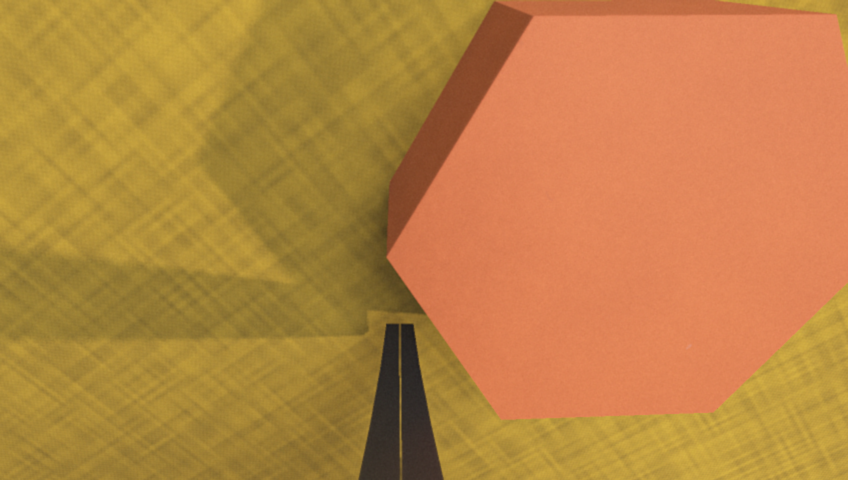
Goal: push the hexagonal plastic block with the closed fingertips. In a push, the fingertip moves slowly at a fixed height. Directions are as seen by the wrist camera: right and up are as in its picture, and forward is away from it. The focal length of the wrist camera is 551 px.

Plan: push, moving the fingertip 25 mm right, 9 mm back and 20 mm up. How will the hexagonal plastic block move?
It slides along with almost no turn.

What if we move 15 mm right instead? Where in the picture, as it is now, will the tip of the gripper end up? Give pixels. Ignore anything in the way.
(471, 340)

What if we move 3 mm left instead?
(383, 340)
